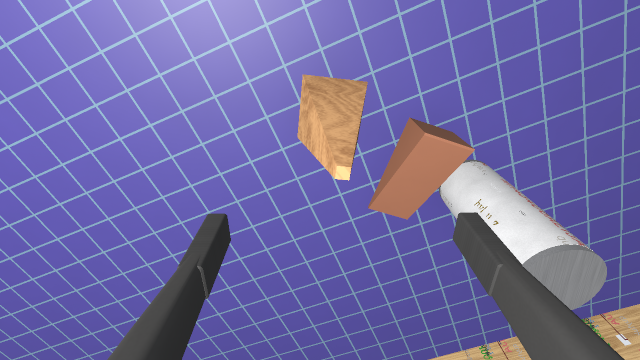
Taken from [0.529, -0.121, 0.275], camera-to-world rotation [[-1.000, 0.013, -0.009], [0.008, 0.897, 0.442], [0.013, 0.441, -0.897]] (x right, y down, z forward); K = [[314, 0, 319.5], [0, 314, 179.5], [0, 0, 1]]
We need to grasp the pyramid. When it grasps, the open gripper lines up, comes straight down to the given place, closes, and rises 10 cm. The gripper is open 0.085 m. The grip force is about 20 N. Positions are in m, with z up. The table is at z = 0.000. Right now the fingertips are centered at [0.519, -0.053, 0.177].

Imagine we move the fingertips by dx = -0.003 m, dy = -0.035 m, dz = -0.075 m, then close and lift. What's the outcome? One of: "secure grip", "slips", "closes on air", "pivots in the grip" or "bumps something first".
closes on air
